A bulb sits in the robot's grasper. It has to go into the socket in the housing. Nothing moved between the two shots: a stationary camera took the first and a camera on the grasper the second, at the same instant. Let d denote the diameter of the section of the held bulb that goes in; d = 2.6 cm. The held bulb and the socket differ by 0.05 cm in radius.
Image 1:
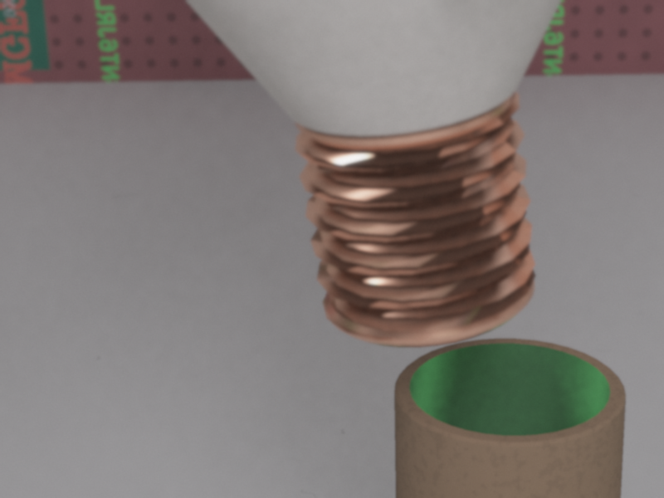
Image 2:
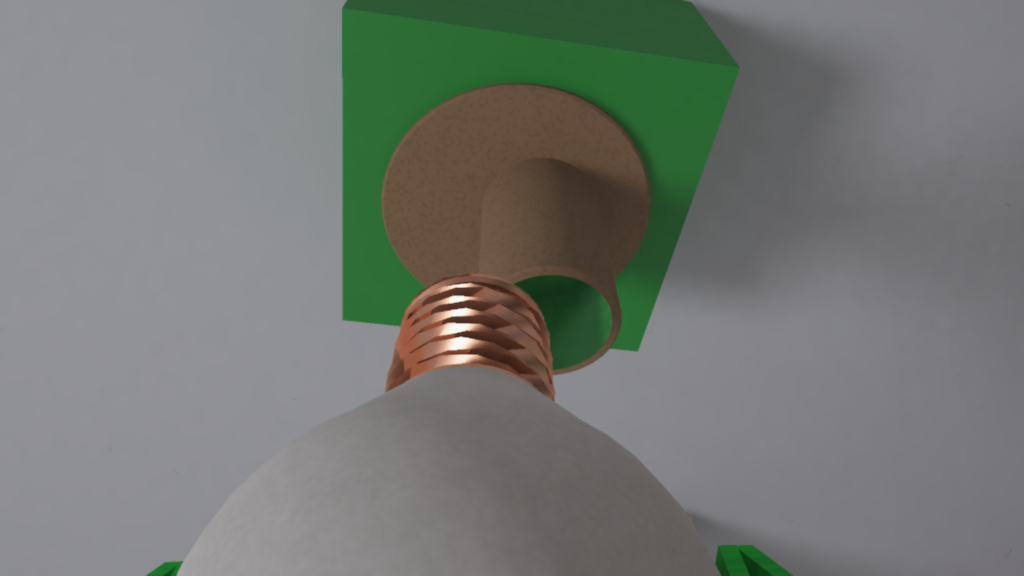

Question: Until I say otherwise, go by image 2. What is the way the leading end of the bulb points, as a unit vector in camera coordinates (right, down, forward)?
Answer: [-0.01, -0.52, 0.86]

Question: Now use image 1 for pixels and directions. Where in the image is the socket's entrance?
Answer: (509, 386)

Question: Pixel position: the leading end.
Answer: (430, 298)

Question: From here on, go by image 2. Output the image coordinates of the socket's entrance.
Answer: (548, 325)

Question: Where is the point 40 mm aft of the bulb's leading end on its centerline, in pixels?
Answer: (462, 520)

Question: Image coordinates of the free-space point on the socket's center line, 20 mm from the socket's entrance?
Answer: (554, 394)

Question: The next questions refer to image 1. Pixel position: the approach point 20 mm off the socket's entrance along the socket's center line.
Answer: (511, 250)

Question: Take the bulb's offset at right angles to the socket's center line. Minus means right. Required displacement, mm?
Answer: -10.0 mm

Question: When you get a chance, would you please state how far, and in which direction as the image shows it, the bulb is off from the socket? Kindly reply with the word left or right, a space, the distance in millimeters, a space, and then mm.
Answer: left 10.0 mm

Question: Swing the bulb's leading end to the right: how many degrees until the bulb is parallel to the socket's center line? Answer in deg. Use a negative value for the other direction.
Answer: -6.5

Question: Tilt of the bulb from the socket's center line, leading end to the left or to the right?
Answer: Right

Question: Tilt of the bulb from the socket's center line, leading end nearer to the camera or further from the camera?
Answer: Further

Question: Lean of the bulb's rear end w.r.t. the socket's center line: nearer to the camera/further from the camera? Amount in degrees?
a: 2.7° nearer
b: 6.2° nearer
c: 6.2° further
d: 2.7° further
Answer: a

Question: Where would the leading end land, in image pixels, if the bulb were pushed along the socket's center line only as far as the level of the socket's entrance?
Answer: (430, 461)

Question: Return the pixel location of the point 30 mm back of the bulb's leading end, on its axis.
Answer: (398, 58)

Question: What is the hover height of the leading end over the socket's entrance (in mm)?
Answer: 22.1 mm

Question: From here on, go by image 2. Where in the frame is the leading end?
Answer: (474, 334)

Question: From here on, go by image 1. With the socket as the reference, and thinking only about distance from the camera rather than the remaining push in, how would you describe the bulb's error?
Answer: Closer to the camera than the target

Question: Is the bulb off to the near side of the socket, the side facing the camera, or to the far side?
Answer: near

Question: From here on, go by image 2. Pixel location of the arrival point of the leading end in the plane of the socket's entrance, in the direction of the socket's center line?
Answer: (478, 259)

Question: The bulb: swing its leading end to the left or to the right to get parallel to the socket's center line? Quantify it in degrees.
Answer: Right, 0.3°
